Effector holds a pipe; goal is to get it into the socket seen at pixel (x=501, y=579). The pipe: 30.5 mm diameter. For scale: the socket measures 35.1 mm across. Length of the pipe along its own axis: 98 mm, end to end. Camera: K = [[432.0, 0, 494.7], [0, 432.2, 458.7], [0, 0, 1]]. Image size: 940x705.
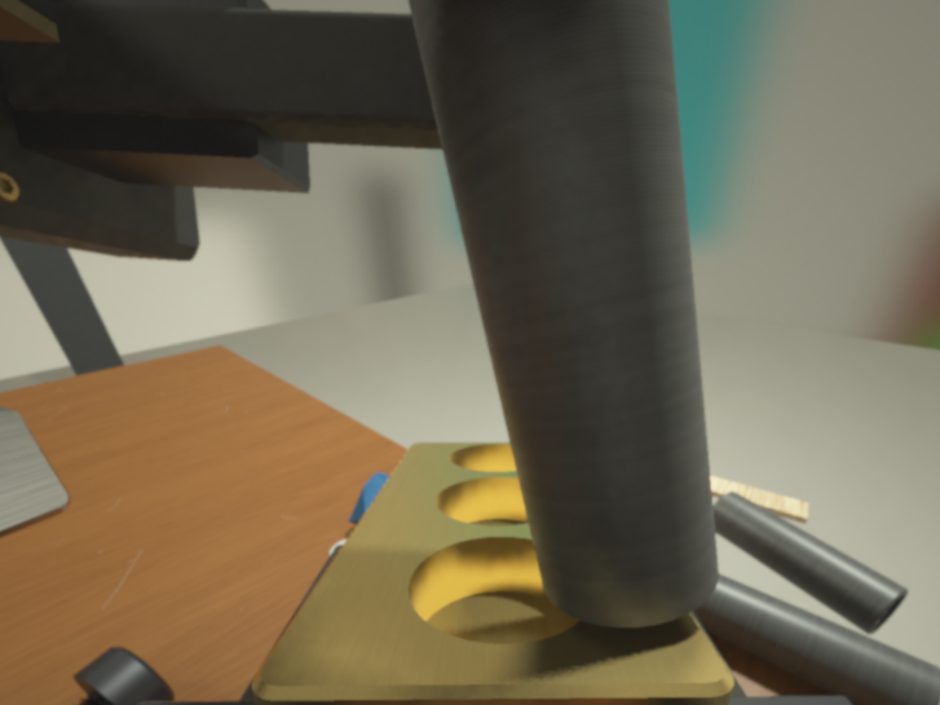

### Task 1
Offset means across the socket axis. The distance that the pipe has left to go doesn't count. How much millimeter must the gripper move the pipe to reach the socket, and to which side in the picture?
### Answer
22.4 mm to the left
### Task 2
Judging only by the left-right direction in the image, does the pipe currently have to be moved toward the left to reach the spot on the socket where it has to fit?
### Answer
Yes
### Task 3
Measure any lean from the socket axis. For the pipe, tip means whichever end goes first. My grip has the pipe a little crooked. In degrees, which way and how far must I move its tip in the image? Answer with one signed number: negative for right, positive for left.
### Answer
13°
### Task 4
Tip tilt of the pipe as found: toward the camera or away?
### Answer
As found, the tip is tilted 3° away from the camera.
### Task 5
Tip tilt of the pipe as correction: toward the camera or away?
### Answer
As correction, the tip should be tilted 3° toward the camera.
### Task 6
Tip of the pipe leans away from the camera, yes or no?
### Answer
Yes
